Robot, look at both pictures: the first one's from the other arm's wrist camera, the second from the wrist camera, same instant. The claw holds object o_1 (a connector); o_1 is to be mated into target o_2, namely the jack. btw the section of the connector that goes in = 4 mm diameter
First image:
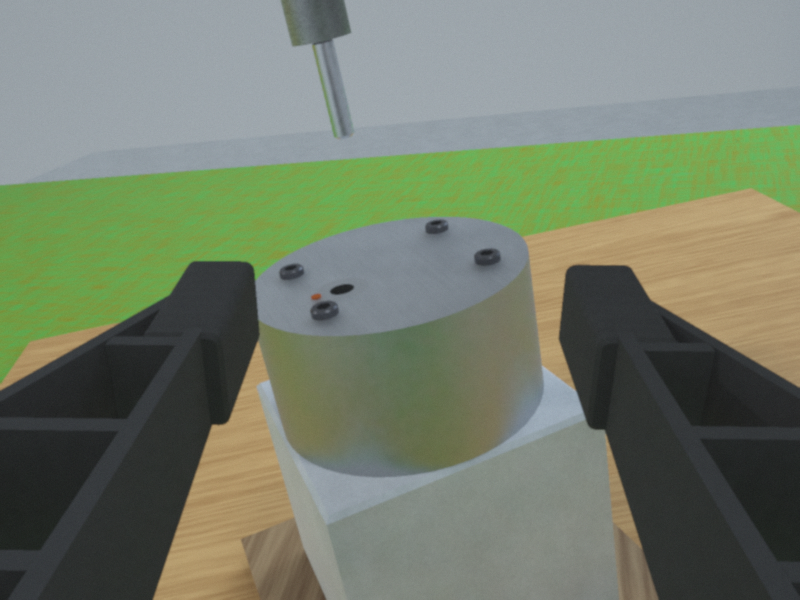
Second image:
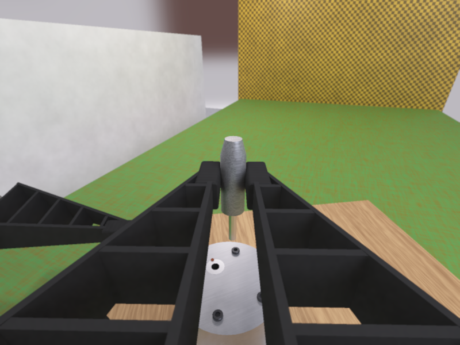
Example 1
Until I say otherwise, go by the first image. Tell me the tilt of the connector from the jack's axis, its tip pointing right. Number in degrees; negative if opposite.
2
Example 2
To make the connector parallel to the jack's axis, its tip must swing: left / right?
left
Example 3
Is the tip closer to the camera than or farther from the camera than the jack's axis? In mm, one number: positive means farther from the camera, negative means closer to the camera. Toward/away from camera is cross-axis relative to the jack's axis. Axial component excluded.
9.3
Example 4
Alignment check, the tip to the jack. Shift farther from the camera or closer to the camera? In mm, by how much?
closer, 9.3 mm
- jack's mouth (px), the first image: (342, 289)
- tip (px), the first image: (344, 137)
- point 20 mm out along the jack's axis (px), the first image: (319, 189)
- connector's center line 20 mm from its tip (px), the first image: (318, 27)
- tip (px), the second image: (232, 238)
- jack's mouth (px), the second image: (215, 266)
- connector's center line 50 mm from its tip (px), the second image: (233, 144)
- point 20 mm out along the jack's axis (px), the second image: (213, 240)
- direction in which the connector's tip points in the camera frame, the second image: [0.00, 0.90, 0.44]
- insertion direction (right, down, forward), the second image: [0.01, 0.88, 0.47]
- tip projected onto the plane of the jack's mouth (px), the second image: (232, 274)
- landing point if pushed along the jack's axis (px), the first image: (371, 265)
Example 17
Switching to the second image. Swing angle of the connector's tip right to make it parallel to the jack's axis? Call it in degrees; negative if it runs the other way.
1
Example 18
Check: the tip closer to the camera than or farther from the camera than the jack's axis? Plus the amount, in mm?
closer, 5.9 mm
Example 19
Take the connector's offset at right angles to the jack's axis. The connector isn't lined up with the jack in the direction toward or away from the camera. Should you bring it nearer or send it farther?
Farther
